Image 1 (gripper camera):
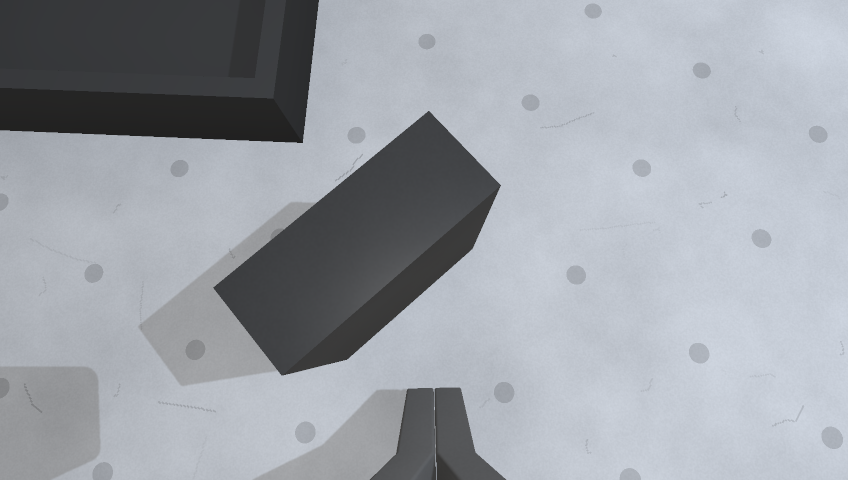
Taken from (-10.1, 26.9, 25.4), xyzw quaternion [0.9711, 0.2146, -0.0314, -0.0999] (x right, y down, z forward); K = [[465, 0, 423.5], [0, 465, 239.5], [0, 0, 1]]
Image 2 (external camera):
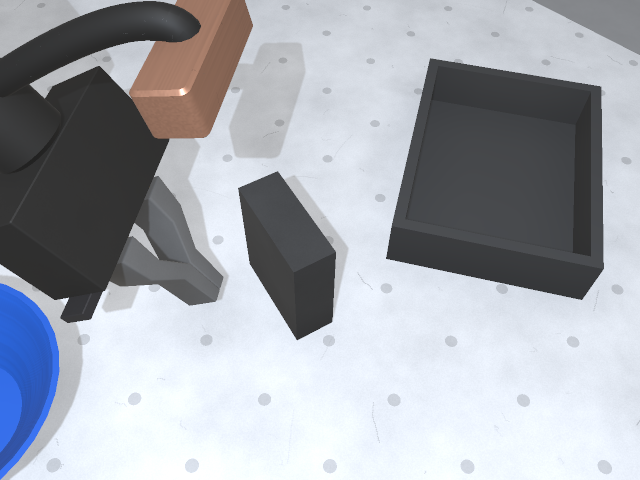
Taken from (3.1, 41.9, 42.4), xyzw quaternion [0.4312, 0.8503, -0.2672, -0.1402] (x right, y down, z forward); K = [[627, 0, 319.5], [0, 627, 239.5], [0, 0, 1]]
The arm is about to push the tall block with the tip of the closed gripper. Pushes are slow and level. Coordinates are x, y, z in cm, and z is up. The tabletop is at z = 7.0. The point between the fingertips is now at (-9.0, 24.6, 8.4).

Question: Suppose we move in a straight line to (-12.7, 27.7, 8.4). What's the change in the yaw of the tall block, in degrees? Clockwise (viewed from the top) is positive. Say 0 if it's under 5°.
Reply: 32

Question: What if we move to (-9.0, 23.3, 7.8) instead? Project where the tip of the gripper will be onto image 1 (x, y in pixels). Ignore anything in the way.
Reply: (419, 447)

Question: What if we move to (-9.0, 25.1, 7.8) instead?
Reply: (439, 400)
